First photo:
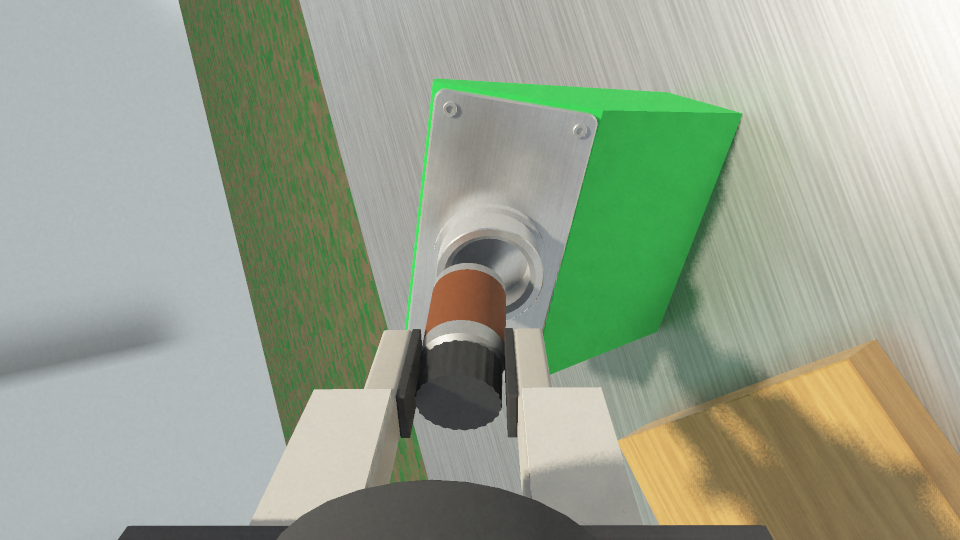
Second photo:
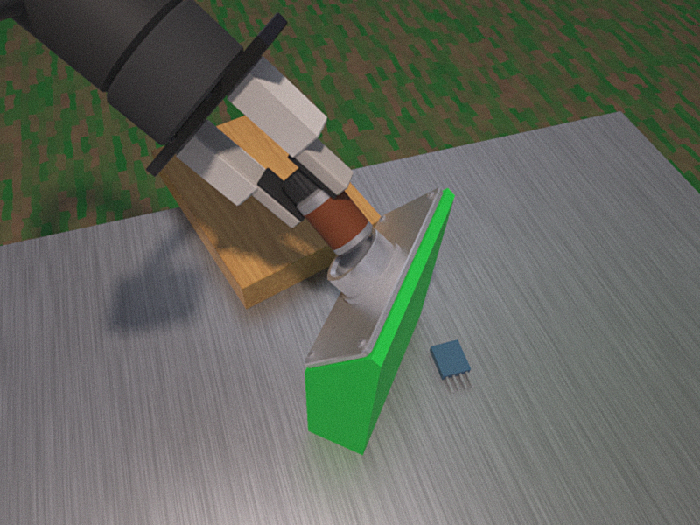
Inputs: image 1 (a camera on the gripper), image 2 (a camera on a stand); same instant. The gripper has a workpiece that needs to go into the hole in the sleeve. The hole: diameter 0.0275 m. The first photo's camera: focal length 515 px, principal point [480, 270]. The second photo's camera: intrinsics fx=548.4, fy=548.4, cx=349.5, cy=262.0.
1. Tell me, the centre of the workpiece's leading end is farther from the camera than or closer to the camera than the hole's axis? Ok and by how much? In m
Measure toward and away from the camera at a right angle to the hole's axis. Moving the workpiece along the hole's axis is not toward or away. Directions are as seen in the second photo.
closer, 0.0029 m

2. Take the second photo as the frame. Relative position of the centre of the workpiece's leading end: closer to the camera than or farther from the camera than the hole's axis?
closer

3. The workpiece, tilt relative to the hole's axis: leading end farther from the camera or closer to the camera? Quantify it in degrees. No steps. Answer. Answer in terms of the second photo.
closer, 6 degrees

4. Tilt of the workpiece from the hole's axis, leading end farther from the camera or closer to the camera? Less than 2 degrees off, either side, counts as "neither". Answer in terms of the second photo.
closer
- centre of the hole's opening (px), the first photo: [489, 277]
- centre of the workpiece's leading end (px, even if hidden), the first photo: [470, 288]
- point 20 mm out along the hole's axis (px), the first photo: [489, 309]
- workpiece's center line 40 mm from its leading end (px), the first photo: [460, 380]
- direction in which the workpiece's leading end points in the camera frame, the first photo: [0.05, -0.61, 0.79]
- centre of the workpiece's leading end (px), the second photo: [356, 242]
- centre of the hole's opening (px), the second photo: [351, 253]
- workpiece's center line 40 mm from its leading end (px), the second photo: [307, 182]
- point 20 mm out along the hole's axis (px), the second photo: [324, 229]
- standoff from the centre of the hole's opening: 0.0031 m
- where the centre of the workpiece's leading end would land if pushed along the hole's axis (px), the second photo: [360, 246]
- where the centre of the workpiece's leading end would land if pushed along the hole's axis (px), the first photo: [470, 283]

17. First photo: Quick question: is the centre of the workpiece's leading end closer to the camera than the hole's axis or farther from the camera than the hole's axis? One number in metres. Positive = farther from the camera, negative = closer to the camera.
0.0025

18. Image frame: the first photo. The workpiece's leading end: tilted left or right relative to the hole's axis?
right

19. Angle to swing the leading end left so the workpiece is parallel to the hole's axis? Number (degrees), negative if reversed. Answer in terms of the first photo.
2
